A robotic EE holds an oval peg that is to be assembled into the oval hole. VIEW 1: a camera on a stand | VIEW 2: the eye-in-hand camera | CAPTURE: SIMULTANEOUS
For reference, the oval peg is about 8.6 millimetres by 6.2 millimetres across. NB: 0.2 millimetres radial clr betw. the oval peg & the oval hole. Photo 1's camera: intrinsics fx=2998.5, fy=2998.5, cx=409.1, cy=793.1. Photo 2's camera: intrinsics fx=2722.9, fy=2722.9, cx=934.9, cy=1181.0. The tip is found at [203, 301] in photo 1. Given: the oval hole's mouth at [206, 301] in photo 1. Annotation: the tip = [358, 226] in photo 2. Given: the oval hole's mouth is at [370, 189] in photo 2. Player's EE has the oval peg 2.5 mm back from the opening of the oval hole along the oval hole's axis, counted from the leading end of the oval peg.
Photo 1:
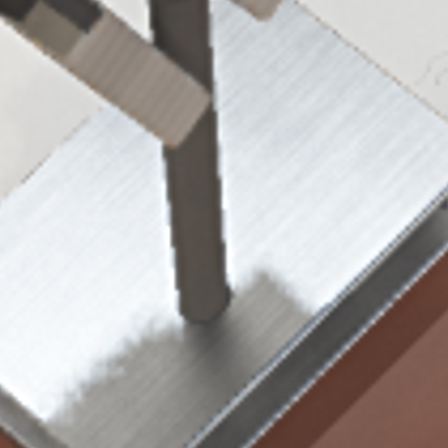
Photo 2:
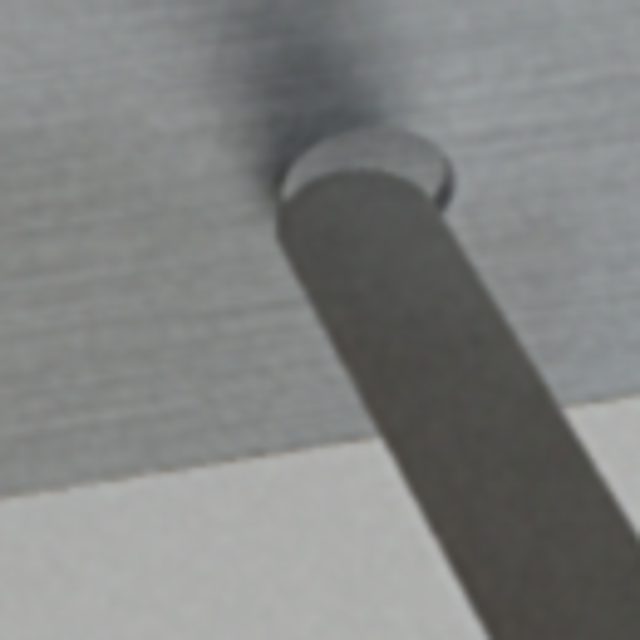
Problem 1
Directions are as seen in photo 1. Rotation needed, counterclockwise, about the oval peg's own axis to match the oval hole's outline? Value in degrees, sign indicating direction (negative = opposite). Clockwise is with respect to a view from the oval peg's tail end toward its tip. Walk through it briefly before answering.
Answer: Across its tip, its midline runs from [180, 315] to [225, 286]
Matched to the oval hole, that would run from [184, 319] to [222, 283]
So it's rolled about 10° clockwise
Final answer: +10
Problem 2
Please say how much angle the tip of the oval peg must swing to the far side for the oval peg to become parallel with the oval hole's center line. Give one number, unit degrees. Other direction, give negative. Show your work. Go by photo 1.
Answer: Tip at [203, 301]
50 mm back along its center line: [188, 118]
If it were straight, that would be at [174, 131]
The difference has a component of 11.3 px to the far side
At about 6.37 px/mm, that's 11.3 / 6.37 = 1.8 mm
Its tail end leans asin(1.8 / 50) = 2° that way, so its tip points to the near side
Final answer: +2
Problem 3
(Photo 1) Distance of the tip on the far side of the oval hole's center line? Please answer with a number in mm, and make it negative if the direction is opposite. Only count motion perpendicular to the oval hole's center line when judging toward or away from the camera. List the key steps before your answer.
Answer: Photo 1: tip at [203, 301], oval hole at [206, 301]
Photo 2: tip at [358, 226], oval hole at [370, 189]
Let g be the gap along the axis, d the offset away from photo 1's camera, and s the offset to the right in photo 1
s ≈ -0.6 mm
In photo 1 it looks 0.1 mm out along the axis: 0.47 g + 0.88 d = 0.1
In photo 2 it looks 1.4 mm out along the axis: 0.48 g - 0.5 d + 0.72 s = 1.4
Solving: g = 2.5 mm, d = -1.2 mm
Final answer: -1.2
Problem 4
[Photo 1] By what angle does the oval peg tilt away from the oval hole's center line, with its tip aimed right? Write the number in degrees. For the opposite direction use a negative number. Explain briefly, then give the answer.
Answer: Tip at [203, 301]
50 mm back along its center line: [188, 118]
If it were straight, that would be at [174, 131]
The difference has a component of 15.5 px right
At about 7.25 px/mm, that's 15.5 / 7.25 = 2.1 mm
Its tail end leans asin(2.1 / 50) = 2° that way, so its tip points left
Final answer: -2
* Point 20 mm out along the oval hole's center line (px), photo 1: [196, 238]
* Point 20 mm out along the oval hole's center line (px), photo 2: [462, 389]
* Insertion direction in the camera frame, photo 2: [-0.35, -0.70, 0.63]
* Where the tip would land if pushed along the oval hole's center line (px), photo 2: [348, 203]
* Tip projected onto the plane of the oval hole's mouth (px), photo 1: [204, 308]
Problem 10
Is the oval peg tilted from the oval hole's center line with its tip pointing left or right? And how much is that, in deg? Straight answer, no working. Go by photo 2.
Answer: Left, 3°
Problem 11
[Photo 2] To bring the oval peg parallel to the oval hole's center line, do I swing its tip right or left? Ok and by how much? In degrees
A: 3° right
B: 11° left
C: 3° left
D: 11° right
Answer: A
